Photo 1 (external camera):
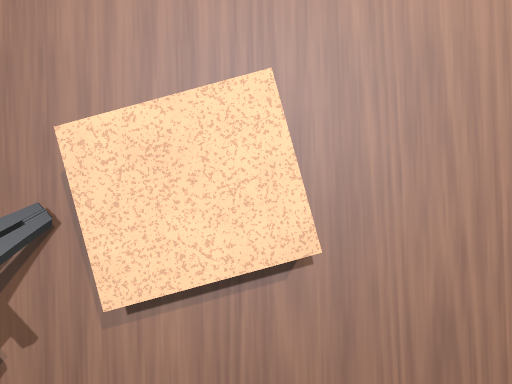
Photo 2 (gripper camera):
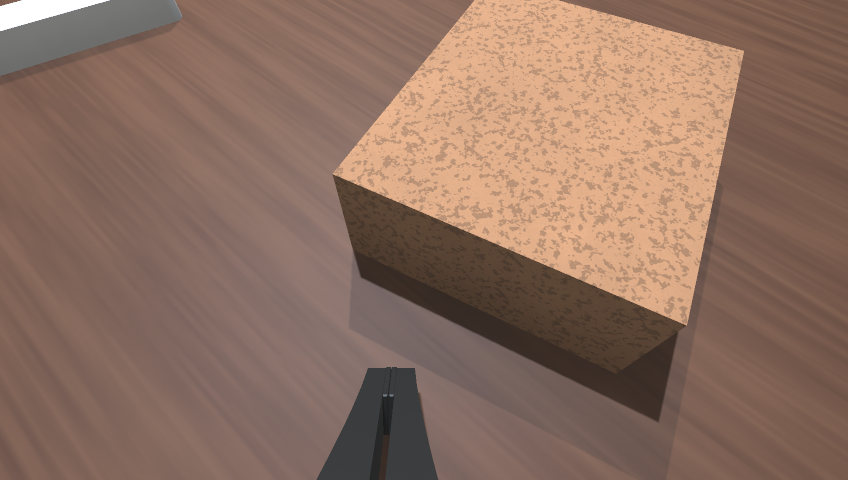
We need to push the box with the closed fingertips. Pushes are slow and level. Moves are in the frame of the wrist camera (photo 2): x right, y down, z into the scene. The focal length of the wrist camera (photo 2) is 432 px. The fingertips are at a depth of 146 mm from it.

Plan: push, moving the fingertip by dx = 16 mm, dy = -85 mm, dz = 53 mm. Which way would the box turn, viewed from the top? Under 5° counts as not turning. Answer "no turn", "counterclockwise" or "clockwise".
clockwise

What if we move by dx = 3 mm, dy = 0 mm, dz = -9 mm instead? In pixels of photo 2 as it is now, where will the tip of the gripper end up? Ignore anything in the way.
(398, 395)

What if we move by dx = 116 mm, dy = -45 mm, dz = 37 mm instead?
(672, 250)

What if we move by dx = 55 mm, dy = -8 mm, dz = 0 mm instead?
(553, 362)

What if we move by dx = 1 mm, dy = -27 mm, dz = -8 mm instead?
(392, 310)
